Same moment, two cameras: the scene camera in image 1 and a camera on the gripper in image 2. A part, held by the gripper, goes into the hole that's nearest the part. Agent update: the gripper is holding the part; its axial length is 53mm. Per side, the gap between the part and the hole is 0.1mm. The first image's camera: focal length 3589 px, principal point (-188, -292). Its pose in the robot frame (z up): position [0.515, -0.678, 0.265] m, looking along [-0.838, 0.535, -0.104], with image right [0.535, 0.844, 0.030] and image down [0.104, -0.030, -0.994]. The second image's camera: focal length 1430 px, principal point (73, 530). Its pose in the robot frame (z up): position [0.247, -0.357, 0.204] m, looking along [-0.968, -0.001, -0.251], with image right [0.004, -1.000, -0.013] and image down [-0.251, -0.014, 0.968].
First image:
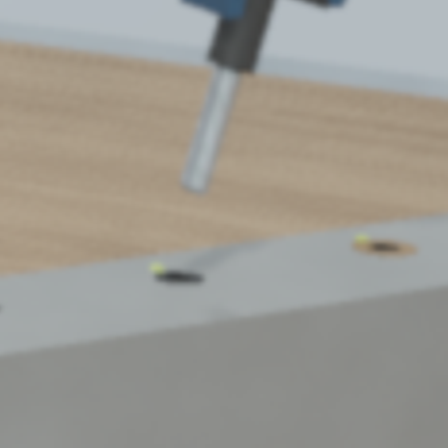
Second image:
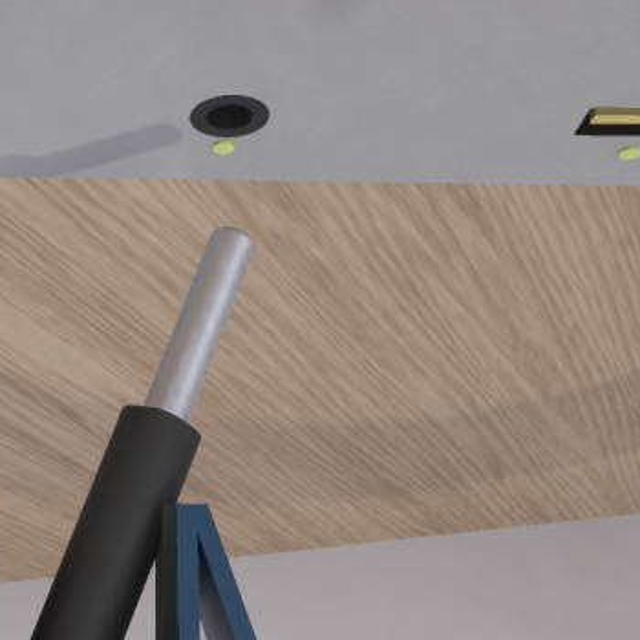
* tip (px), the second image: (235, 235)
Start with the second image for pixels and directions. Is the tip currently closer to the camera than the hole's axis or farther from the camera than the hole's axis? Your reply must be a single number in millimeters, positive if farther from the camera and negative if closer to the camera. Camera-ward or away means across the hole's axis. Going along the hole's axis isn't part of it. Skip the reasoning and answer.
-2.2
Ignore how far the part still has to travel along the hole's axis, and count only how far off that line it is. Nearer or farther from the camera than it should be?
nearer
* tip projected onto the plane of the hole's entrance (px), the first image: (188, 281)
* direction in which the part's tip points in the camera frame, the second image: [0.36, -0.91, 0.19]
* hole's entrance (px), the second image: (229, 116)
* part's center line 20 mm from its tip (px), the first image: (233, 53)
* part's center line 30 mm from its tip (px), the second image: (109, 556)
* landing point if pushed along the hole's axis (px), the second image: (233, 103)
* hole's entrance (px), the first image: (179, 277)
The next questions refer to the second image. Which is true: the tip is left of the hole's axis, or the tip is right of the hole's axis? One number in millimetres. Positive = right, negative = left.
0.3
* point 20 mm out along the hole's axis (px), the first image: (185, 136)
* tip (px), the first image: (192, 192)
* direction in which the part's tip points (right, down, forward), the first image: [-0.30, 0.94, -0.13]
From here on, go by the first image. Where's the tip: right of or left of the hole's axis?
right
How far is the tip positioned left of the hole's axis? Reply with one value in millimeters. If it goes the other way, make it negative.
-1.3
